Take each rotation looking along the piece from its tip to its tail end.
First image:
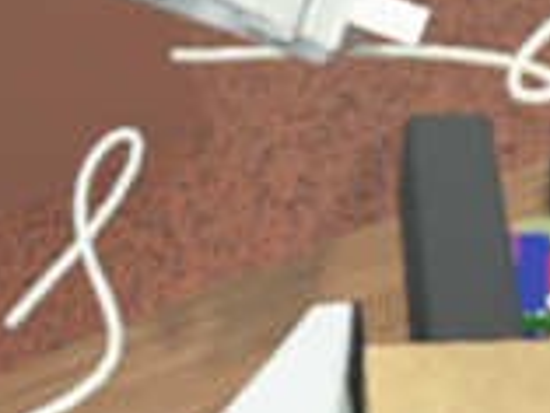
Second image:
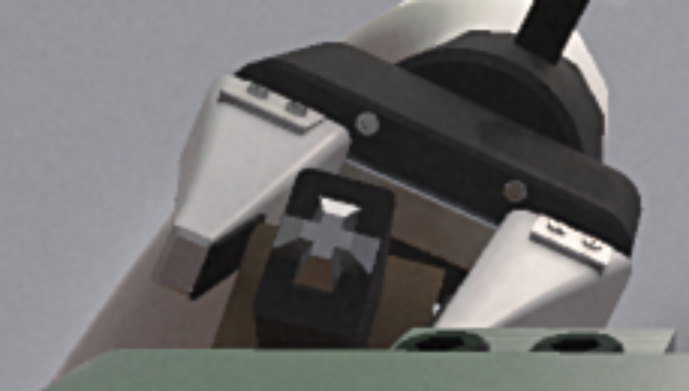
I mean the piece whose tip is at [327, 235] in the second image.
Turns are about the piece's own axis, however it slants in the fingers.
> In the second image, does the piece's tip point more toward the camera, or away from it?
Toward
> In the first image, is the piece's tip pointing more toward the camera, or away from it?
Away
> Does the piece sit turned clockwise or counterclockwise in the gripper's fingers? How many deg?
Counterclockwise, 10°
